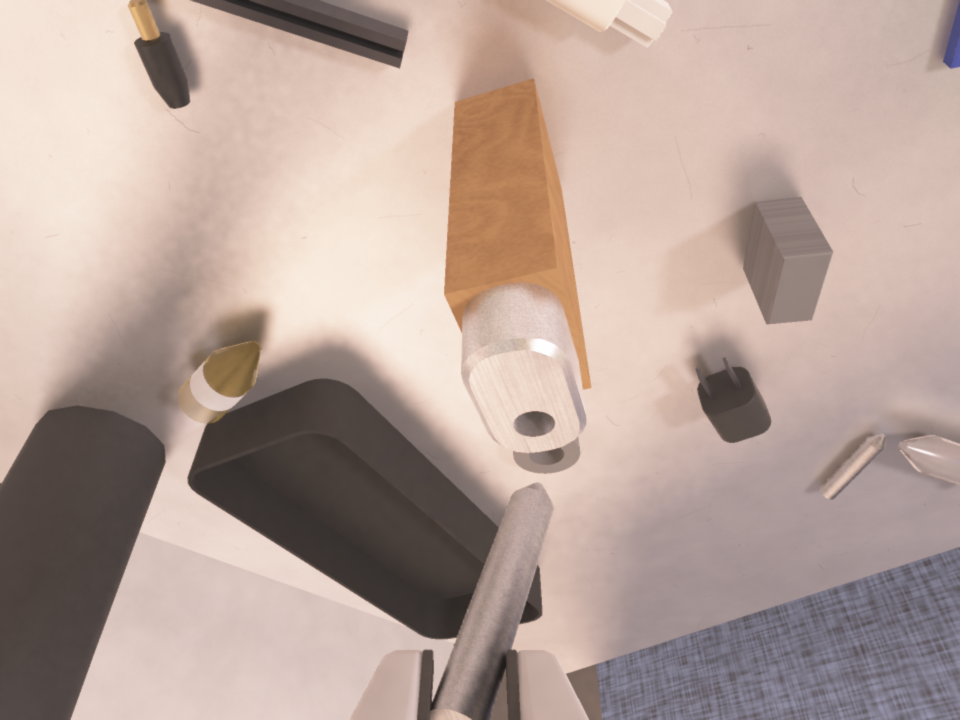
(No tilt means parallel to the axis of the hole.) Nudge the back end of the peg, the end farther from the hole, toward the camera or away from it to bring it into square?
Away from it
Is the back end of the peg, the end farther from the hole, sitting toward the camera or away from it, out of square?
Toward the camera
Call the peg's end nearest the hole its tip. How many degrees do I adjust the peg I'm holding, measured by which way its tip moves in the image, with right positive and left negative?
-16°
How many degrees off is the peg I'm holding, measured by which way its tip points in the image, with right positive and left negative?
16°
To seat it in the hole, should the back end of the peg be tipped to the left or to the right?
right
